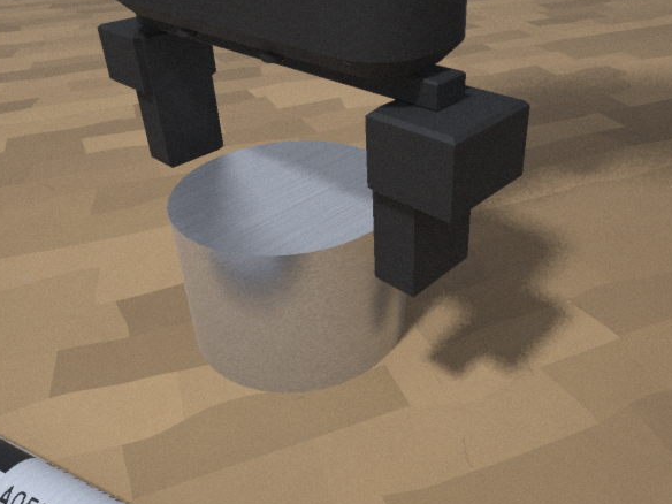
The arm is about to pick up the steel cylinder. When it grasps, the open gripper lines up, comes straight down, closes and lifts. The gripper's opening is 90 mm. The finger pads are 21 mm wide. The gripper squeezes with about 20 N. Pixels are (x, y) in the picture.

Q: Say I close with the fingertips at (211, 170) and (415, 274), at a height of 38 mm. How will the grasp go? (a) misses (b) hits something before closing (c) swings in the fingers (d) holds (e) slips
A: d
